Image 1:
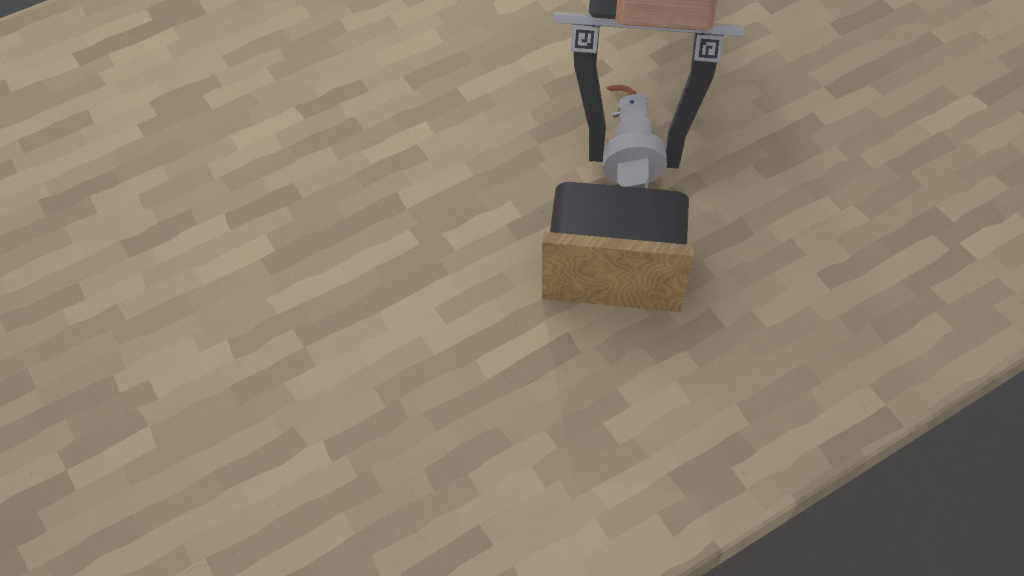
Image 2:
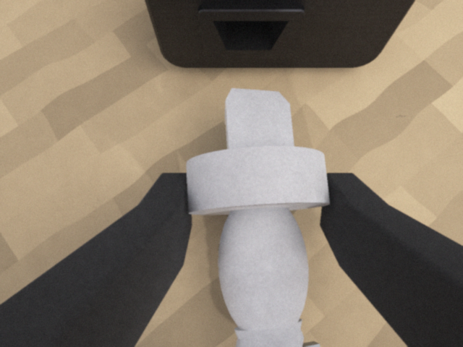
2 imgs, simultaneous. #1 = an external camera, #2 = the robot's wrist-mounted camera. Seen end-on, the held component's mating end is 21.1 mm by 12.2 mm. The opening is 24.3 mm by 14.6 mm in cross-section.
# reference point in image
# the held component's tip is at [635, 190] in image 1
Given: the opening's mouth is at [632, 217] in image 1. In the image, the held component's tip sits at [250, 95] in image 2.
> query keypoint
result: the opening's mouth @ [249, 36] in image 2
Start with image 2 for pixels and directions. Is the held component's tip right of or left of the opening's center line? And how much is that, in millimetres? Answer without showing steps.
0 mm
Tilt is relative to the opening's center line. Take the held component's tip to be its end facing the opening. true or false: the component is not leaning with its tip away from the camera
true
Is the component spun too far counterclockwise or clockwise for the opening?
Clockwise
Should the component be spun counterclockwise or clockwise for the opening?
Counterclockwise
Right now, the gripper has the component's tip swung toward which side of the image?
Left
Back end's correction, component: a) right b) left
b
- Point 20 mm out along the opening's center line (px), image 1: [634, 192]
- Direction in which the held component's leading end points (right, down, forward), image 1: [-0.06, 0.78, -0.63]
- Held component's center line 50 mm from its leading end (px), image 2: [263, 254]
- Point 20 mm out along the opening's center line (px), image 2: [250, 88]
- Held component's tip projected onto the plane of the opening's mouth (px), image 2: [249, 37]
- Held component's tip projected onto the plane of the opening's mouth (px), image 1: [633, 217]
